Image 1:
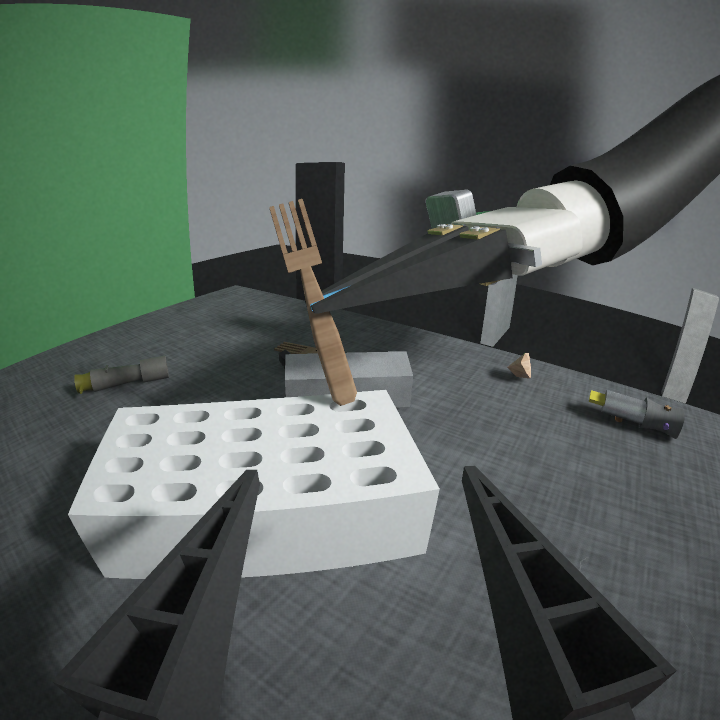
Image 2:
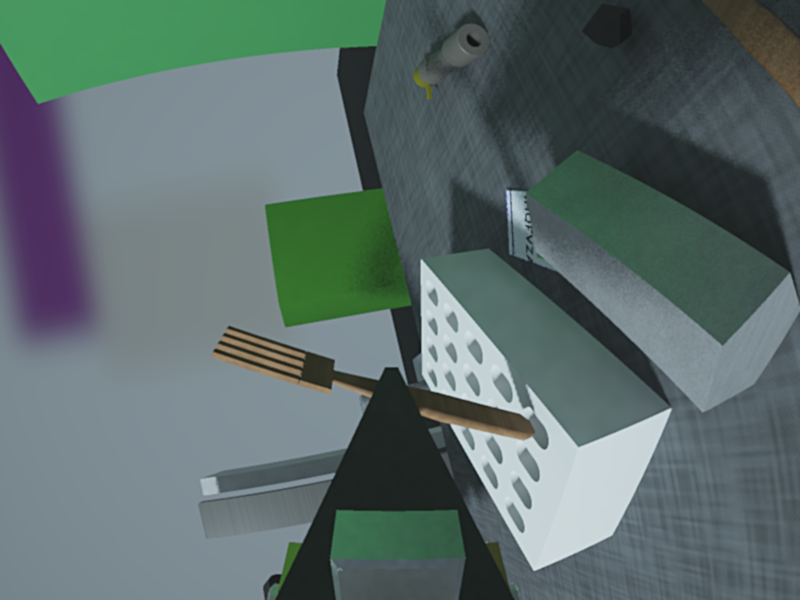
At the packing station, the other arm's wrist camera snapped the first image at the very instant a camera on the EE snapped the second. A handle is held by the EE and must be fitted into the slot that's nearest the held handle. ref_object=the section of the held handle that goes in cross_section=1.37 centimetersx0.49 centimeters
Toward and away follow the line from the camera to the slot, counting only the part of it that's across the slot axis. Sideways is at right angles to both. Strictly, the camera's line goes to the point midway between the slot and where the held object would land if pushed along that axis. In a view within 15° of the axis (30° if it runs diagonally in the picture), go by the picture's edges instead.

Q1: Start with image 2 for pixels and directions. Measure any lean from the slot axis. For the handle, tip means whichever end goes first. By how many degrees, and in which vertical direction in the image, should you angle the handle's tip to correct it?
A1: 26.0° up
